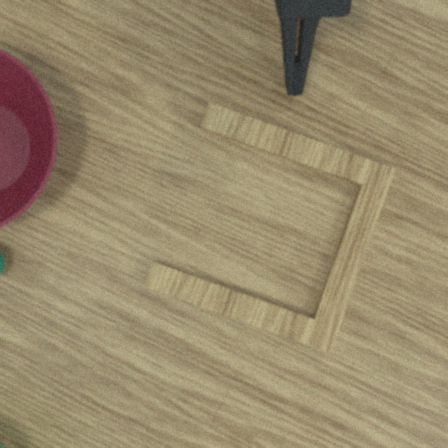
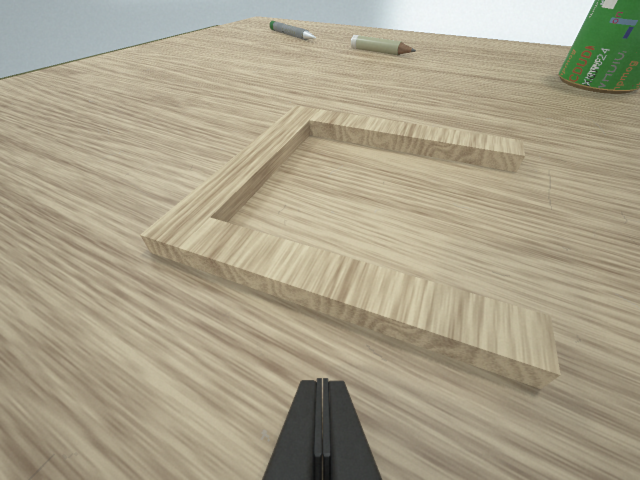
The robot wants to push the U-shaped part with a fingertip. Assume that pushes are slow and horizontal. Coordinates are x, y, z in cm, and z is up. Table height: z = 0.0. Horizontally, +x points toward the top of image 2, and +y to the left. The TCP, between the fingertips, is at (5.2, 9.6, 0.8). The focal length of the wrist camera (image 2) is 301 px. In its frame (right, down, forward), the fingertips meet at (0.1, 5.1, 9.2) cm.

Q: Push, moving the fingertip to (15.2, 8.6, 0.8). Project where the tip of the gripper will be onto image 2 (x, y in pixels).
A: (339, 203)

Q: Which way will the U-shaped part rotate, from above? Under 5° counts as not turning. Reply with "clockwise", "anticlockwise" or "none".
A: none
